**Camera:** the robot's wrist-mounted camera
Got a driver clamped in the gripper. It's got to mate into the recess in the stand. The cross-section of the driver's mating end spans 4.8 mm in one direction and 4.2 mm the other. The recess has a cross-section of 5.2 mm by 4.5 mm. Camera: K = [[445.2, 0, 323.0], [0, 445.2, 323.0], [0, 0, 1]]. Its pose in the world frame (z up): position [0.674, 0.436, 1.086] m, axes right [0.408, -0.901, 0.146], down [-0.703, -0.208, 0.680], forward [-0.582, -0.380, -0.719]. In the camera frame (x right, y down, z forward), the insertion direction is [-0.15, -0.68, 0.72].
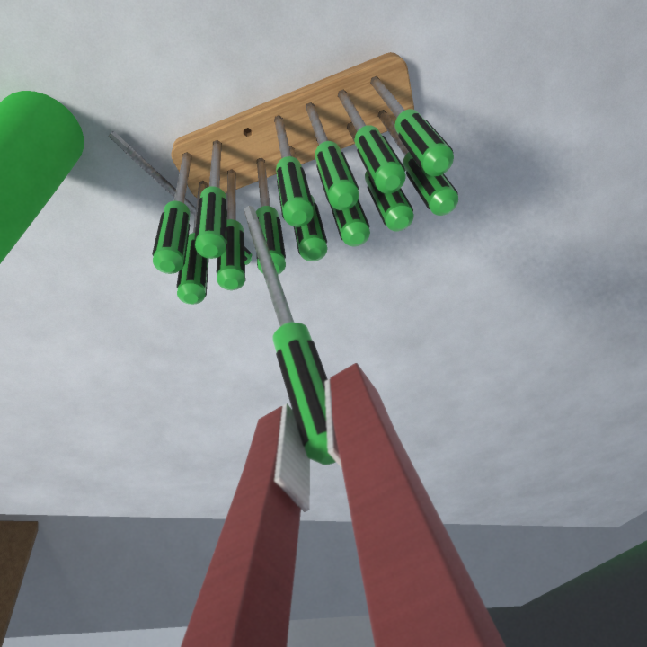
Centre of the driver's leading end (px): [249, 210]
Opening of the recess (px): [247, 132]
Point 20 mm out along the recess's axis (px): [248, 146]
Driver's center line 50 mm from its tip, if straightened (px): [253, 285]
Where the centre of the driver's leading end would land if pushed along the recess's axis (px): [245, 130]
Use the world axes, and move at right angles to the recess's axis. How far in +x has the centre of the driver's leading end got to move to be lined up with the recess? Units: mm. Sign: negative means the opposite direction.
-1
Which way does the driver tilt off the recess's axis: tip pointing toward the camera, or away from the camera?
Toward
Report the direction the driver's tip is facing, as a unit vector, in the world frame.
[0.04, 0.18, -0.98]
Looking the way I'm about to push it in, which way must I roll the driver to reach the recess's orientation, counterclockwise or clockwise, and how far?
Clockwise, 12.9°.
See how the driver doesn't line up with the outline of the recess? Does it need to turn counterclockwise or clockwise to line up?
clockwise
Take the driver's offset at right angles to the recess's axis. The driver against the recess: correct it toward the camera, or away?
away
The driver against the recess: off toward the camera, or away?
toward the camera
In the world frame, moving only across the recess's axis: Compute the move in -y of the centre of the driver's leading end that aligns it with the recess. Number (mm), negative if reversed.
+2
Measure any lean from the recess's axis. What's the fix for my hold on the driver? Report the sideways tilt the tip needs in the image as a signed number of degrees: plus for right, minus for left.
9.1°
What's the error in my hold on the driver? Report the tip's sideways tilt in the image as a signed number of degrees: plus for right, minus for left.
-9.1°
